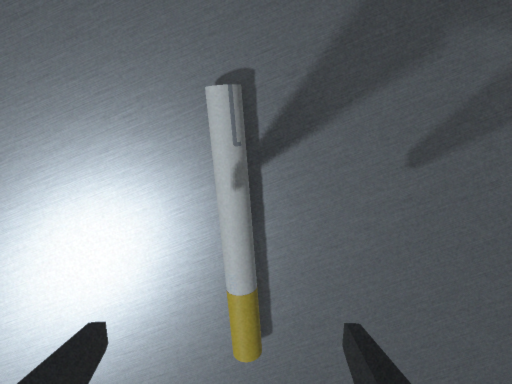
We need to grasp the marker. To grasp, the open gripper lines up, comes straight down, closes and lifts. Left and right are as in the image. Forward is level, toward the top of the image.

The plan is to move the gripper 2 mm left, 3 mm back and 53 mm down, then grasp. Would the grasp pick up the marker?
No
